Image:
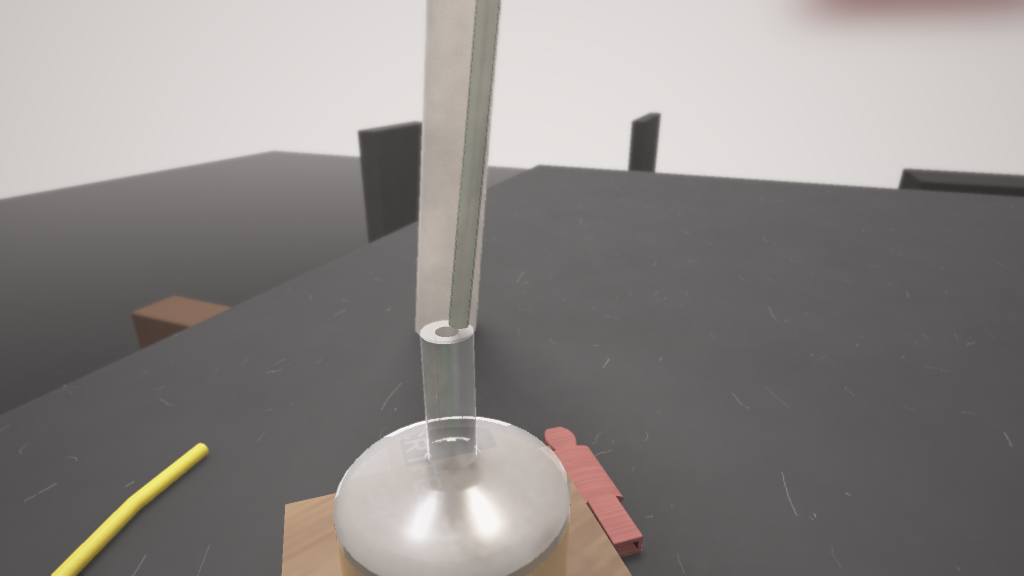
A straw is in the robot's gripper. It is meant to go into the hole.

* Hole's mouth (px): [446, 331]
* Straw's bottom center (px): [458, 324]
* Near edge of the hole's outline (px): [447, 337]
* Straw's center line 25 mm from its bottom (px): [469, 204]
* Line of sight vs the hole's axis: 64 degrees
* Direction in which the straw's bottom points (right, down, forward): [-0.12, 0.93, 0.36]
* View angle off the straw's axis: 65 degrees
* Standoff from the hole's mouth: 2 mm
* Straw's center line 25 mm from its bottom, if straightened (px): [454, 204]
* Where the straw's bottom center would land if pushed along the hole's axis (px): [458, 332]
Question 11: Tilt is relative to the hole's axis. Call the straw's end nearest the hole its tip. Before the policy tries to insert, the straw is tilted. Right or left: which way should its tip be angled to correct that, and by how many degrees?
Right, 7 degrees
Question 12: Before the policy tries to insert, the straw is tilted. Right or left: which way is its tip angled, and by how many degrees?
Left, 7 degrees
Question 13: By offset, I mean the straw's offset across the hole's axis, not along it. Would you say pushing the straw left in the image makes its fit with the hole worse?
No
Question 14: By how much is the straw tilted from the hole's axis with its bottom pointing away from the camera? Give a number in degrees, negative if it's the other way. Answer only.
0
